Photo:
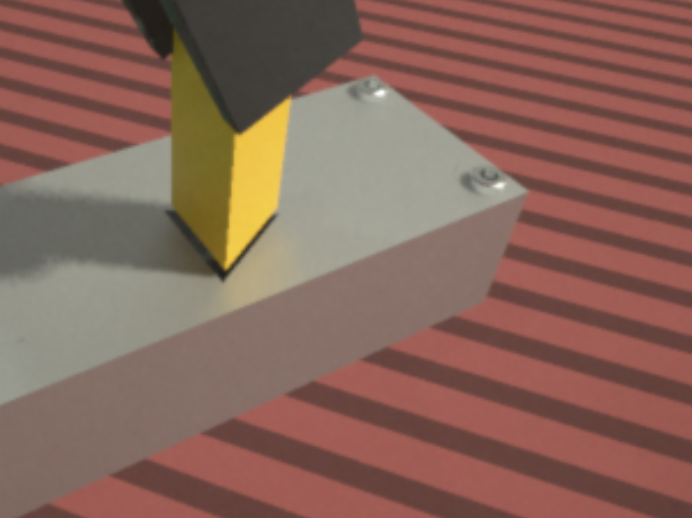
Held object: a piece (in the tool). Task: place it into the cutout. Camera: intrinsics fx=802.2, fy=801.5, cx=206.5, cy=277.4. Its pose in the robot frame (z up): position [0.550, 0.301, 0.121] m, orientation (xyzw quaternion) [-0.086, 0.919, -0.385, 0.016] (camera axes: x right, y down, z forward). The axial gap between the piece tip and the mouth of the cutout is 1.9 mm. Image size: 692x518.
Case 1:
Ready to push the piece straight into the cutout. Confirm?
Yes. It's lined up and straight, so push it straight in.
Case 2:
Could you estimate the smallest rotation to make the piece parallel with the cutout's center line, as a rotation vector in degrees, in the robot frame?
[0, 0, 0]
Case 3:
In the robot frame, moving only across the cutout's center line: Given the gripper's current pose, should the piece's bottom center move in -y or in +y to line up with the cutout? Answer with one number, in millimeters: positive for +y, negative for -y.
0.0
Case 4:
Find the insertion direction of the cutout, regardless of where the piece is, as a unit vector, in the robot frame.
[0.00, 0.00, -1.00]
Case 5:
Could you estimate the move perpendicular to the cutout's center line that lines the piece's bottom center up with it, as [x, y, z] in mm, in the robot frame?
[0.4, 0.0, 0.0]
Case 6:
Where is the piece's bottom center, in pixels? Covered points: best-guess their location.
x=224, y=226
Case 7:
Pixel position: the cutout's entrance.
x=221, y=234
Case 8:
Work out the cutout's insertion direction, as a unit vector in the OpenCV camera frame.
[-0.04, 0.71, 0.70]
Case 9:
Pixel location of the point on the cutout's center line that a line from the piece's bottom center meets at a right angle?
x=222, y=226
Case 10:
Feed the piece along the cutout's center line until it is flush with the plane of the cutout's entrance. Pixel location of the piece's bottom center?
x=223, y=234
